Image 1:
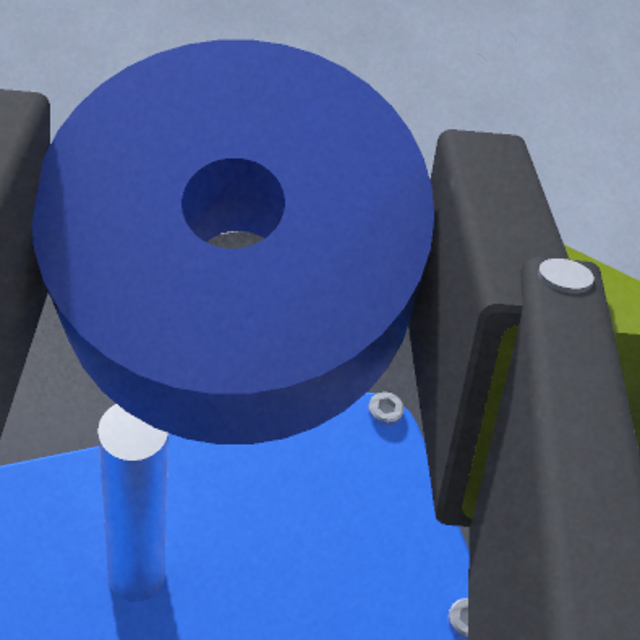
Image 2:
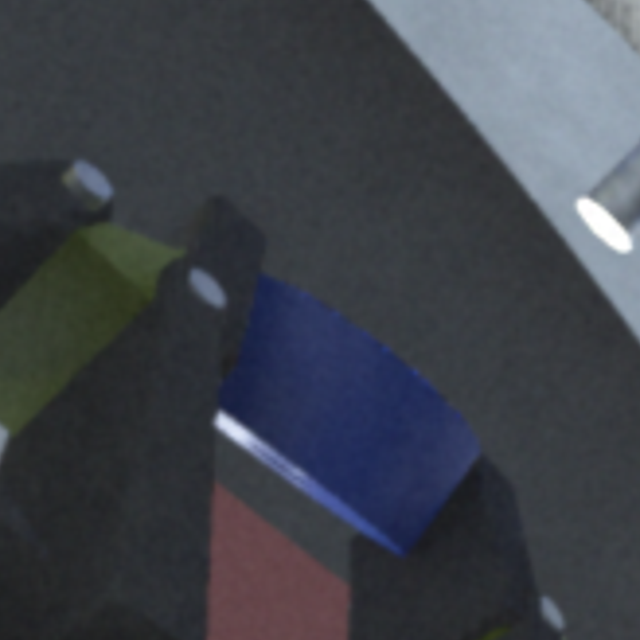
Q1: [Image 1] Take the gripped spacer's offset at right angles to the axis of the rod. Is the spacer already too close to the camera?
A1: Yes
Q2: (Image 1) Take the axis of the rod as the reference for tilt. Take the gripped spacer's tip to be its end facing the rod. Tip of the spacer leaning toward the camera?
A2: No
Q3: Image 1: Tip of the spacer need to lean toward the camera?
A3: Yes
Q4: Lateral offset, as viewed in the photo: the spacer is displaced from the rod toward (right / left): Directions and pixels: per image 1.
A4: Right
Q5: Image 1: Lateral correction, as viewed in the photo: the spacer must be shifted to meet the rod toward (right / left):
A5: Left
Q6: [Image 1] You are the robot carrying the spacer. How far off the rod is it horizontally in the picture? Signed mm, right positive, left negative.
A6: +12 mm
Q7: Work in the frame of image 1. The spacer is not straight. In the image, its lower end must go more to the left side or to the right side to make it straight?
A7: left
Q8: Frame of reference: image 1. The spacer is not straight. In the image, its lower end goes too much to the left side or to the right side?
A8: right
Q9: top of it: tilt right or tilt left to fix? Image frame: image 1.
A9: right
